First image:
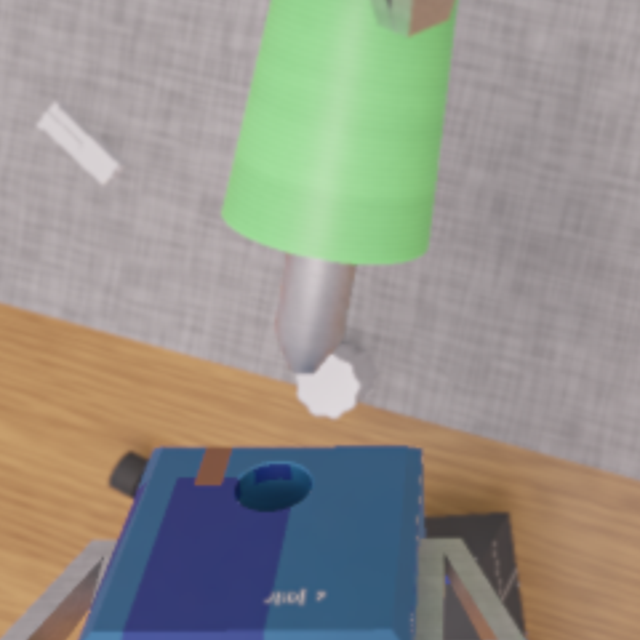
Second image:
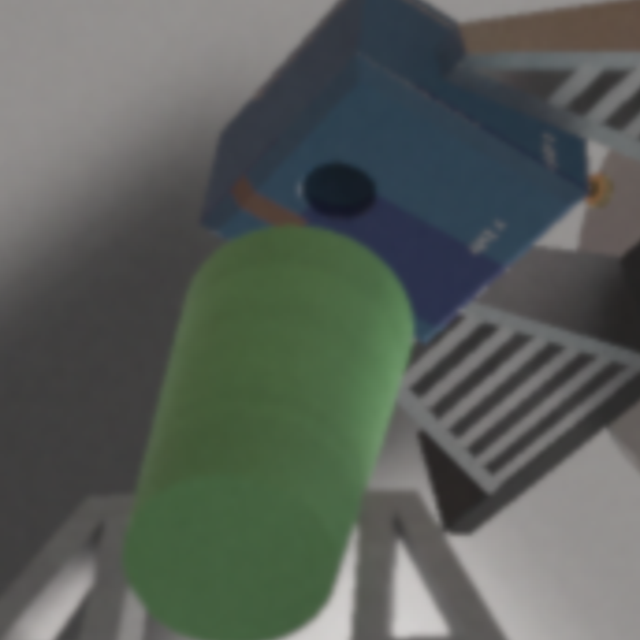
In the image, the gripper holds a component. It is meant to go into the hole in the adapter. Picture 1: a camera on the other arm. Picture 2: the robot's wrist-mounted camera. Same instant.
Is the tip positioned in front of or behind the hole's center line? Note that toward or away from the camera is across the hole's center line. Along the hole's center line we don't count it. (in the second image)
In front

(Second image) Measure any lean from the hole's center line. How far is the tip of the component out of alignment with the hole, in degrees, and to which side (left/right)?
3.7 degrees, right

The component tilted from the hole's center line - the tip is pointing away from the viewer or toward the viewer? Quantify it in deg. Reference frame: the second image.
Away, 15.1°
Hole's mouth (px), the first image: [273, 485]
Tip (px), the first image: [302, 368]
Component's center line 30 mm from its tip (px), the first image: [357, 56]
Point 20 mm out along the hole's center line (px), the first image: [255, 308]
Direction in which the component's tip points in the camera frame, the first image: [-0.22, 0.93, 0.29]
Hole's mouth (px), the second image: [338, 192]
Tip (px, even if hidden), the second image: [321, 244]
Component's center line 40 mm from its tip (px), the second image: [242, 525]
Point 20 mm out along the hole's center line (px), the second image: [317, 344]
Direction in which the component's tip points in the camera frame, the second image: [-0.02, -0.40, 0.92]
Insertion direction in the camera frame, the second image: [-0.03, -0.63, 0.78]
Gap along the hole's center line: 1.2 cm
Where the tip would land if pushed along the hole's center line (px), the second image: [334, 159]
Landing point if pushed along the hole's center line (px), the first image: [310, 468]

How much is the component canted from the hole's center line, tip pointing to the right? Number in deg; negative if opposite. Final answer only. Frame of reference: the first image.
-13.2

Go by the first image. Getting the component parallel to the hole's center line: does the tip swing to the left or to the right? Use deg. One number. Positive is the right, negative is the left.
13.2
